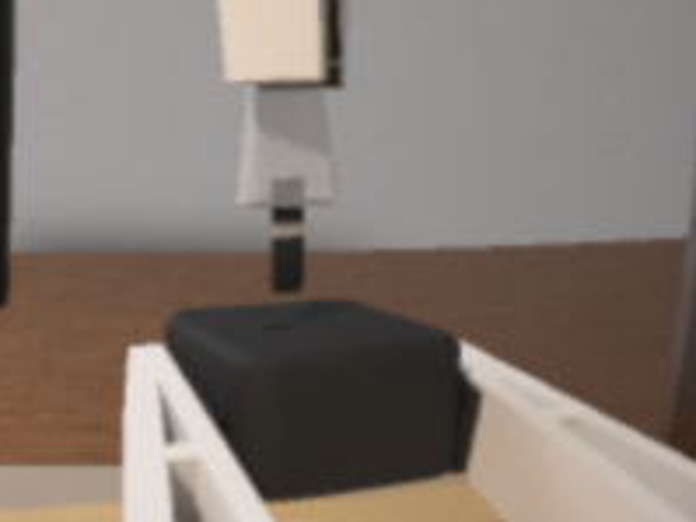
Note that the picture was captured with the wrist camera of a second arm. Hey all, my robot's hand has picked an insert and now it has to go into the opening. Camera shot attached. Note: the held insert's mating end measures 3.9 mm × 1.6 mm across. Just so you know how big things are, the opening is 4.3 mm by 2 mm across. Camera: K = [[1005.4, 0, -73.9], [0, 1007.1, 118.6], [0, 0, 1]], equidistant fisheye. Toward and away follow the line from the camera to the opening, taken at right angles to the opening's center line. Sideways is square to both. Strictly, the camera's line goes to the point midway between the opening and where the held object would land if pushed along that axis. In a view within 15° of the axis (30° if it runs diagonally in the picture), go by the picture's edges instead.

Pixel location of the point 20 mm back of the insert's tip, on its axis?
(286, 125)

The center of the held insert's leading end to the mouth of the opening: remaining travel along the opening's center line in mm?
4 mm

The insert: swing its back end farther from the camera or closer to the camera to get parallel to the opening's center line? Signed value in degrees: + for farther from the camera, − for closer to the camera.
2

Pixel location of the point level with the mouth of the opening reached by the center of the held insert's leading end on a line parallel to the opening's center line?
(285, 324)

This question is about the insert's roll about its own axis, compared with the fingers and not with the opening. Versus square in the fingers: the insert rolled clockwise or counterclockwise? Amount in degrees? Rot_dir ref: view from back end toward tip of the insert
Unclear from this view: probably between 12° clockwise and 39° counterclockwise. A closer look or another angle would help.

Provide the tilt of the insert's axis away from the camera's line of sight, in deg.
79°

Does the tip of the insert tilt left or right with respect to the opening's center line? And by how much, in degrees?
Right, 1°

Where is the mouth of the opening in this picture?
(282, 326)

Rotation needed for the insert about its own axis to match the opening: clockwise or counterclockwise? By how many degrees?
Hard to tell from this view: somewhere between 23° clockwise and 28° counterclockwise. A closer look or another angle would help.

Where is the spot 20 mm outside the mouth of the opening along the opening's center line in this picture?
(284, 158)

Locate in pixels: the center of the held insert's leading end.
(286, 292)

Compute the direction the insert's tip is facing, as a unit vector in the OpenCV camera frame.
[0.03, 1.00, 0.02]

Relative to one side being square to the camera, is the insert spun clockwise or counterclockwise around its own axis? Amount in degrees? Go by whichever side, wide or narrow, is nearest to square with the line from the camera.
Unclear from this view: somewhere between 3° counterclockwise and 55° counterclockwise. A closer look or another angle would help.

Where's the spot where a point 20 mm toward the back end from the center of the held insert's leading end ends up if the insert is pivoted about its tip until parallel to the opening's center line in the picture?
(287, 125)
